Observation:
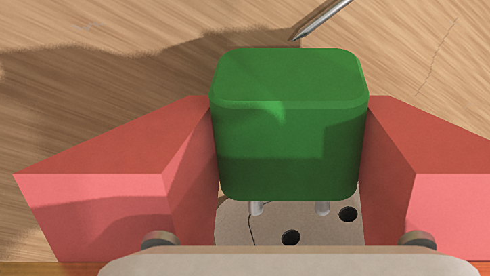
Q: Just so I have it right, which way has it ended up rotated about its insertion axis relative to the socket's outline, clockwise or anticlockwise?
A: Clockwise
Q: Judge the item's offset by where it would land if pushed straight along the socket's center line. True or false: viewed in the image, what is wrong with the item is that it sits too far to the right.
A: False
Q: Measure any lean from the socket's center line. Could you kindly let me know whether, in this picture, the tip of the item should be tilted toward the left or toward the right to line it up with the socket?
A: The tip should be tilted toward the right.
